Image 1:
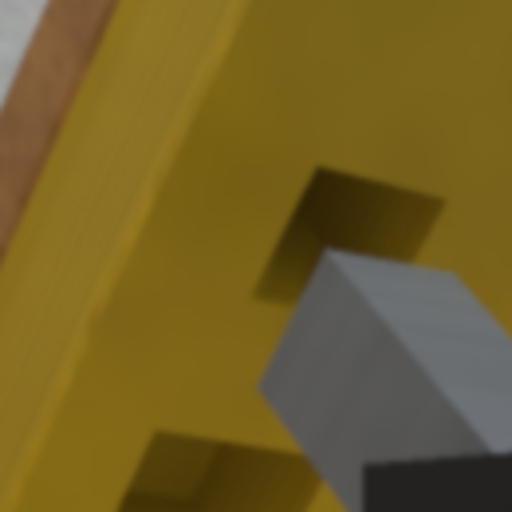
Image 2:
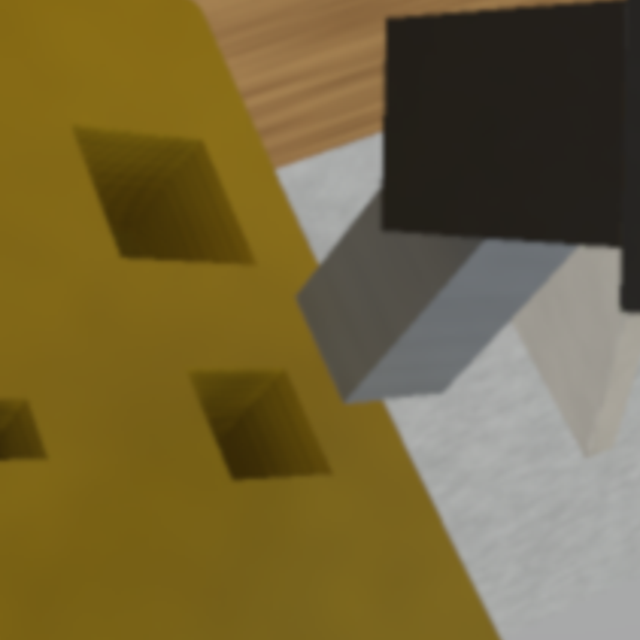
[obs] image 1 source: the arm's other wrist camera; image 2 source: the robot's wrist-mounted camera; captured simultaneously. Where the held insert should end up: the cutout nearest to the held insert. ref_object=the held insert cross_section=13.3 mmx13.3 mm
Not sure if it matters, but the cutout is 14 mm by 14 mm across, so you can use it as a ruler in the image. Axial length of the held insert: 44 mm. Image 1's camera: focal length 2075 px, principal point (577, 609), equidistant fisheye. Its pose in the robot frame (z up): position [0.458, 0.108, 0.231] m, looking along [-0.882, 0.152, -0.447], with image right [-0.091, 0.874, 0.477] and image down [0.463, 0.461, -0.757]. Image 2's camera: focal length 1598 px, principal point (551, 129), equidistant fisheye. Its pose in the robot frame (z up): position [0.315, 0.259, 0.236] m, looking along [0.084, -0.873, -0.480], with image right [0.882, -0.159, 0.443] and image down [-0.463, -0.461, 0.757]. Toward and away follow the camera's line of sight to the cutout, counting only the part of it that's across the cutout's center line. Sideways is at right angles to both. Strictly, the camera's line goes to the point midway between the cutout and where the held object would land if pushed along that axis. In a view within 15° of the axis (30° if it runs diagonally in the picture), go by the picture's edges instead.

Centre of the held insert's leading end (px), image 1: (355, 329)
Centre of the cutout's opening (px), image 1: (348, 249)
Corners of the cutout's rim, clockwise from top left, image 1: (316, 165), (447, 199), (378, 327), (248, 299)
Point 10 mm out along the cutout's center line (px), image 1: (392, 311)
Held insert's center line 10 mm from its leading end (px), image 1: (413, 401)
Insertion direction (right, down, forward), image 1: [-0.45, -0.65, 0.62]
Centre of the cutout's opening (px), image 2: (259, 422)
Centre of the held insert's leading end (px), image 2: (369, 345)
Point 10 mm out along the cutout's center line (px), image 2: (308, 370)
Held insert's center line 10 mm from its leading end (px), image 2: (416, 290)
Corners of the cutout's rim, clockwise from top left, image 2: (185, 369), (285, 368), (333, 474), (232, 480)
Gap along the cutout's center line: 14 mm
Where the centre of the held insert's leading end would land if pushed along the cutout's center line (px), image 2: (298, 419)
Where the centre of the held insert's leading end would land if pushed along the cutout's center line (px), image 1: (294, 238)
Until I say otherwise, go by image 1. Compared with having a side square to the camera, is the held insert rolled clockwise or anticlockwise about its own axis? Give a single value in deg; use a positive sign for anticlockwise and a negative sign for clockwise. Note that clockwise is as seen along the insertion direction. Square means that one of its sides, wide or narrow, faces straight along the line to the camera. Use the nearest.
32
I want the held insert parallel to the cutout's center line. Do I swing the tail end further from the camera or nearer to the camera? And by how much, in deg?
4 deg nearer
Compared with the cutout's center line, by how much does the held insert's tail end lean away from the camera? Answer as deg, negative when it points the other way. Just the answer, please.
4
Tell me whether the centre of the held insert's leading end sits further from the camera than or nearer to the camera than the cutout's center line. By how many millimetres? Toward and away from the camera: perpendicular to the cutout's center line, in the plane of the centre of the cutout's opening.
4 mm nearer
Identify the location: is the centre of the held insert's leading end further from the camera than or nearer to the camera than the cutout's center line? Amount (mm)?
4 mm nearer
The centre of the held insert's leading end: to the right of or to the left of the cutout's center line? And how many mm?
3 mm left
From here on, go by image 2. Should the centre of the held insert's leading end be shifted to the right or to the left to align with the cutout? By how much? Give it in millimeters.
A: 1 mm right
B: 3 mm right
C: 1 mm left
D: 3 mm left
D
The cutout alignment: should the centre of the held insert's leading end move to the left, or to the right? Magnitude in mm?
3 mm left
